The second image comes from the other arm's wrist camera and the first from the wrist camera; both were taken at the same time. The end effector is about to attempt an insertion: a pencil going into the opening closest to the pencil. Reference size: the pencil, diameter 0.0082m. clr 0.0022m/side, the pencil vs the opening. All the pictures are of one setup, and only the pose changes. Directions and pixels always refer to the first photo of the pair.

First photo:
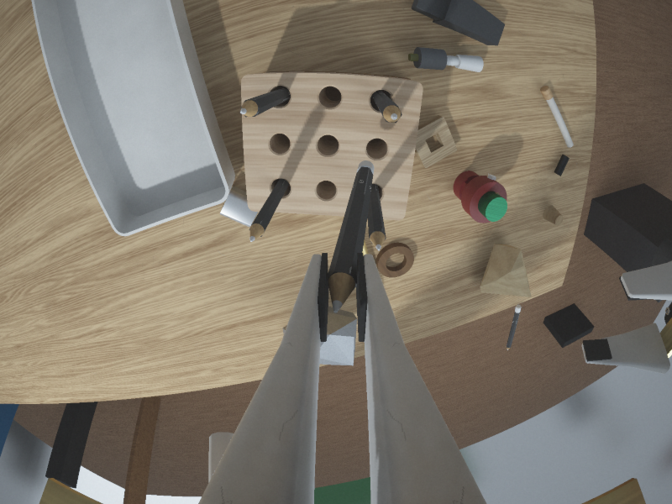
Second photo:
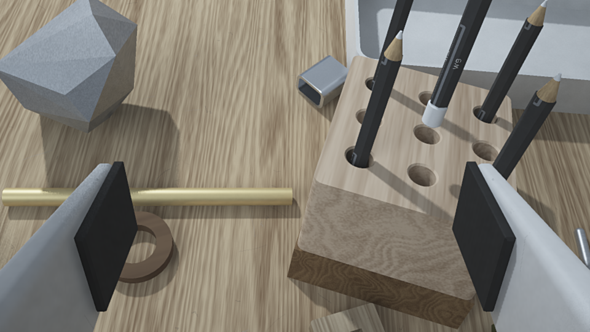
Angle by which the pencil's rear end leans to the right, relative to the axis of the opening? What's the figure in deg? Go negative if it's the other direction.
-5
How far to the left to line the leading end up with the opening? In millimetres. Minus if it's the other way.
-8
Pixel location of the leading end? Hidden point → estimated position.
[366, 167]
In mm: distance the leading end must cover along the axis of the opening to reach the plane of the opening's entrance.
23 mm

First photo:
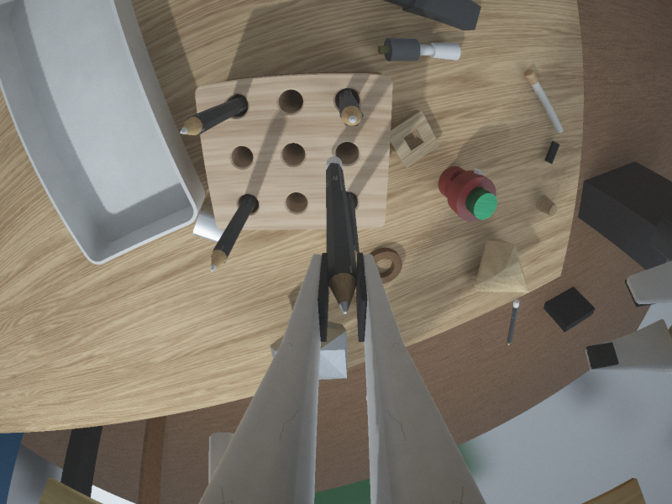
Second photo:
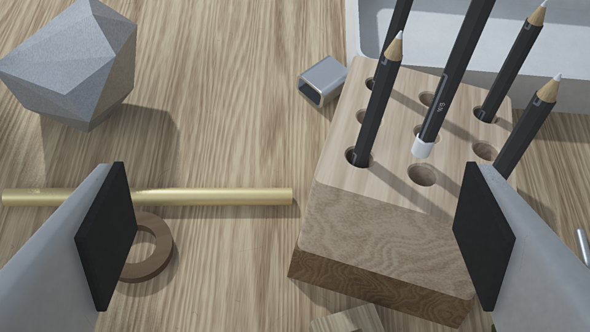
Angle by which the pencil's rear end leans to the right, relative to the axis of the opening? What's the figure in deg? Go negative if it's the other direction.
2
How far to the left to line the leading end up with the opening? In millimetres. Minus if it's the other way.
-7
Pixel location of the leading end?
[333, 163]
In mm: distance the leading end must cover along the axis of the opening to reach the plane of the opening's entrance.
5 mm

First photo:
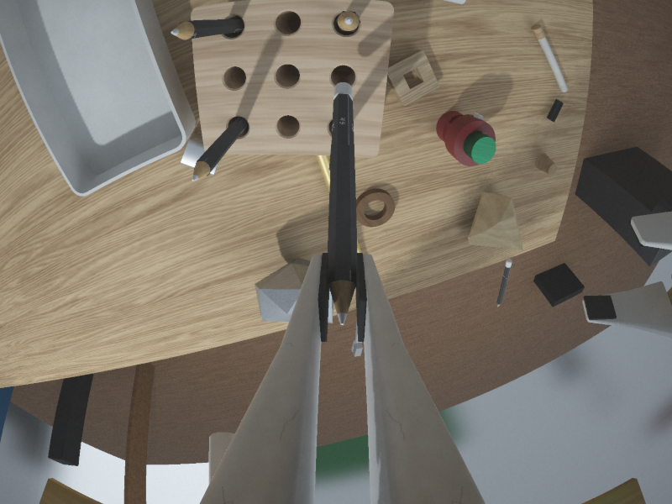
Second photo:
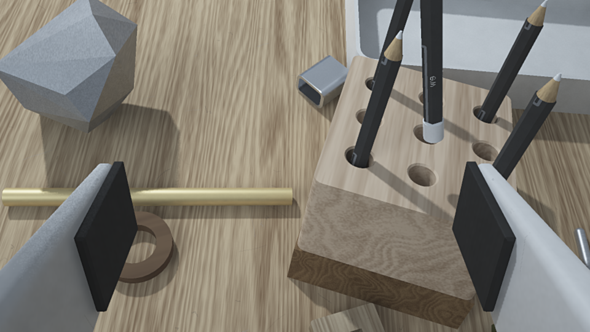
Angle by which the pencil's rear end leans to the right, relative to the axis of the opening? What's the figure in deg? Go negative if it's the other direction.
0
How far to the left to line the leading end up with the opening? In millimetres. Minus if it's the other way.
0
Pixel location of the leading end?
[343, 88]
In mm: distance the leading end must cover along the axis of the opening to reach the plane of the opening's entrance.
21 mm

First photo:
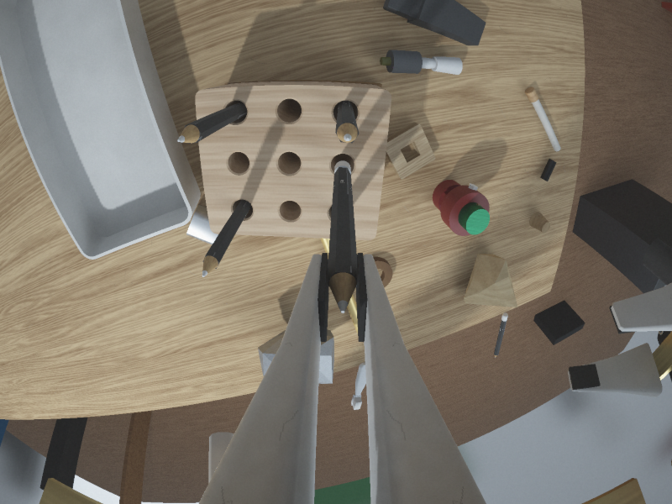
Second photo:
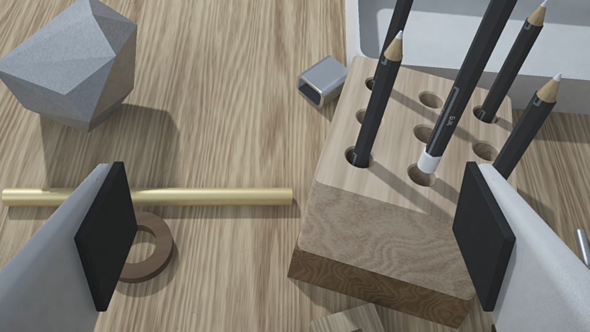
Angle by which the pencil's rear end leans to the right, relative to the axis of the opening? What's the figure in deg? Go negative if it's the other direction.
0
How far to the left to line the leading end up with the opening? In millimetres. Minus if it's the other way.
0
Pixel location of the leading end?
[342, 167]
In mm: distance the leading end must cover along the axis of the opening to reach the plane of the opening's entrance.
4 mm
